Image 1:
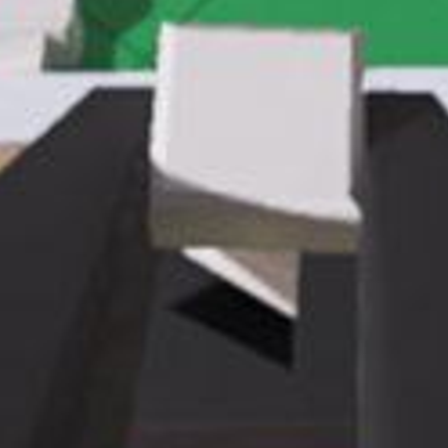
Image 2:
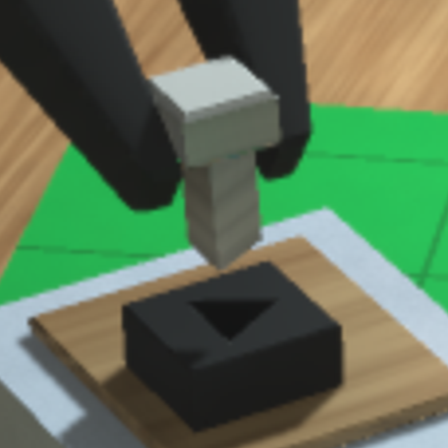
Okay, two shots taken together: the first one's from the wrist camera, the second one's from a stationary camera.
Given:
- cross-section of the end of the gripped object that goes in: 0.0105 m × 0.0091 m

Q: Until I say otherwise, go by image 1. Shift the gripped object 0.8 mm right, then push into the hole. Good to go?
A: No. That move goes the wrong way. Twist the gripped object 3° counterclockwise, as seen from its tail end. Move the gripped object 0.8 mm left. Then guide it straight in.

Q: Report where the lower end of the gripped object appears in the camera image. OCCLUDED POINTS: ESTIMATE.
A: (259, 256)

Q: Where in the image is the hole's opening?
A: (252, 303)

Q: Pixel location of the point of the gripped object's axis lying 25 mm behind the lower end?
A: (259, 122)

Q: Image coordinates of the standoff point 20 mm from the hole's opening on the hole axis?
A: (246, 203)

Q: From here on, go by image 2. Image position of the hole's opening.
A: (231, 313)

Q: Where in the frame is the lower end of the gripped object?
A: (223, 255)

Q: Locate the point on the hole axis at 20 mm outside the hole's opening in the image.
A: (224, 189)

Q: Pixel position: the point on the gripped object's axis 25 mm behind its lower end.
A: (209, 95)

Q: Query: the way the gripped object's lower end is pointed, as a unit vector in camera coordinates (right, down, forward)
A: [0.03, 0.88, 0.47]

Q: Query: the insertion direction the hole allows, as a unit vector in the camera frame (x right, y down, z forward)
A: [-0.01, 0.87, 0.49]

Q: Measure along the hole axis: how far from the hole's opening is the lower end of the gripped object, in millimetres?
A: 9.7 mm

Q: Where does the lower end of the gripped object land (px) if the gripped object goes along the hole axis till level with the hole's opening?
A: (226, 315)

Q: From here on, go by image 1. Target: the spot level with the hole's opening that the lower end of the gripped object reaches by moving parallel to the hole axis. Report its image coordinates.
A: (261, 302)

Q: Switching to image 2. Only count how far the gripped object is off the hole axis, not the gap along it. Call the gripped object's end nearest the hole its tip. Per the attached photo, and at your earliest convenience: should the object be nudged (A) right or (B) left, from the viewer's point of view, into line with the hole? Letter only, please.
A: A
